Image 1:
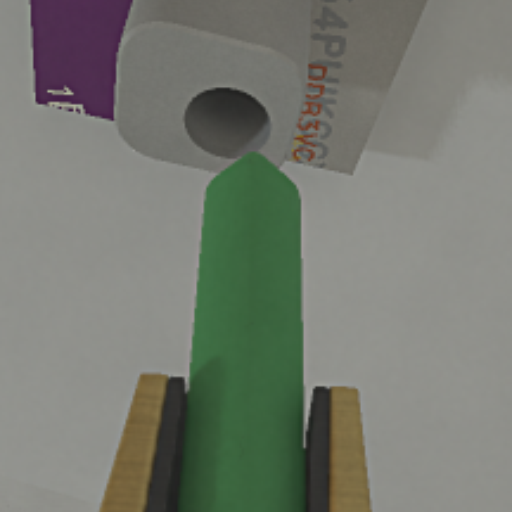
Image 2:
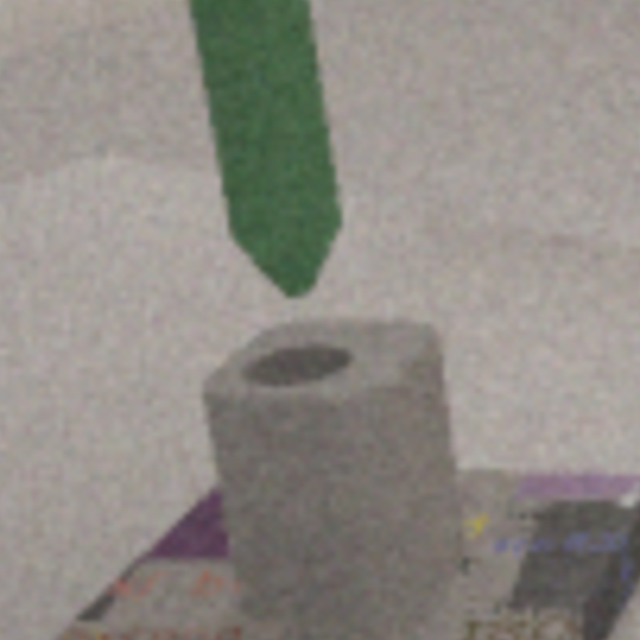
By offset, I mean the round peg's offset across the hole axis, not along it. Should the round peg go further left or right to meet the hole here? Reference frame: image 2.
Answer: left

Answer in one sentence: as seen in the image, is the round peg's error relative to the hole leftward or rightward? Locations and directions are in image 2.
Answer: Its error is rightward.

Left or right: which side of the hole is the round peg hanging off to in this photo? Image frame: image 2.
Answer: right

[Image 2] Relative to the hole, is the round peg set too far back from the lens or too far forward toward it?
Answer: Too far forward toward the lens, 7 mm.

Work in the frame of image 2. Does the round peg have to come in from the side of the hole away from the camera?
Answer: No

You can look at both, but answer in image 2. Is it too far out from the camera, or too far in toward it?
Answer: Too far in toward the camera, 7 mm.

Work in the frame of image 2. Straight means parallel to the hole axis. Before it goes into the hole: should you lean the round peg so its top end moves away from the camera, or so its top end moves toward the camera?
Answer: away

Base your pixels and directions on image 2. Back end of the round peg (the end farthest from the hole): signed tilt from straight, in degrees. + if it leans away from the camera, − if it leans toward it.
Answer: -3°
